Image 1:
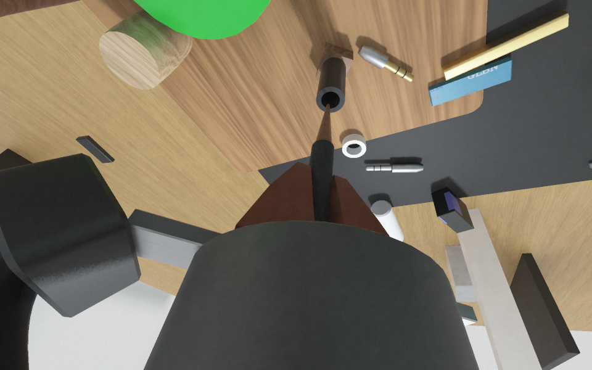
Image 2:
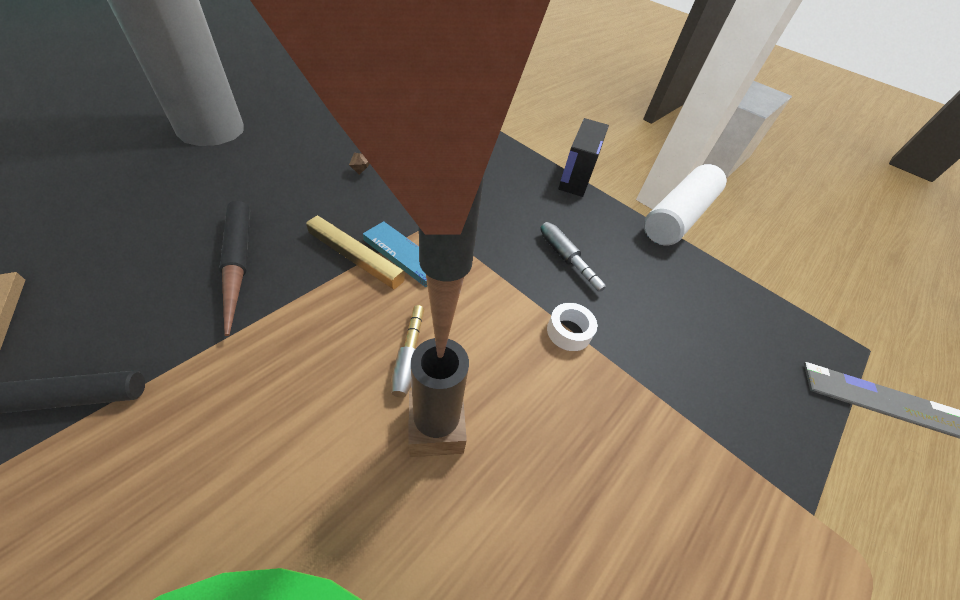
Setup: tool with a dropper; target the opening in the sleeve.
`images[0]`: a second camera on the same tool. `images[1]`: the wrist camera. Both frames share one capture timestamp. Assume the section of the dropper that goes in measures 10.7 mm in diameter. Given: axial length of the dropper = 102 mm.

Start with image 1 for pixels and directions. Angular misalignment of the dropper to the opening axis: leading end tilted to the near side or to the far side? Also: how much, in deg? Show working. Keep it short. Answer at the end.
Leading end at (328, 105)
50 mm back along its center line: (322, 153)
If it were straight, that would be at (322, 153)
The difference has a component of 0.1 px to the near side
At about 1.29 px/mm, that's 0.1 / 1.29 = 0.1 mm
Its back end leans asin(0.1 / 50) = 0° that way
Final answer: 0 deg
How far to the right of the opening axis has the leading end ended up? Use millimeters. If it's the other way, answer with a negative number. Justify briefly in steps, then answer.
Leading end at (328, 105), opening at (330, 100)
Gap along the axis ≈ 7.2 mm
Pushed straight in, it lands at (328, 99)
Its miss has a component of 1.7 px left
Scale that way ≈ 1.39 px/mm
Offset = 1.7 / 1.39 = 1.2 mm
Final answer: -1.2
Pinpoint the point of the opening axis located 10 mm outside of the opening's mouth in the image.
(329, 108)
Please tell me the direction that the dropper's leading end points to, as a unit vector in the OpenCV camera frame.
[0.15, -0.76, 0.63]
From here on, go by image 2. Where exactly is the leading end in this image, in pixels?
(440, 354)
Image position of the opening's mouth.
(440, 362)
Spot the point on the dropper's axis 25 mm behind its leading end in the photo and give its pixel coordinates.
(443, 310)
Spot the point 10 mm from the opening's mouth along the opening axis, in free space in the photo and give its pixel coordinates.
(440, 347)
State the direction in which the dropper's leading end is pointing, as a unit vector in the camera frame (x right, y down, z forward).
[-0.11, 0.62, 0.78]
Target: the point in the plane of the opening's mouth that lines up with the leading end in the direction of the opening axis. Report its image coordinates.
(439, 365)
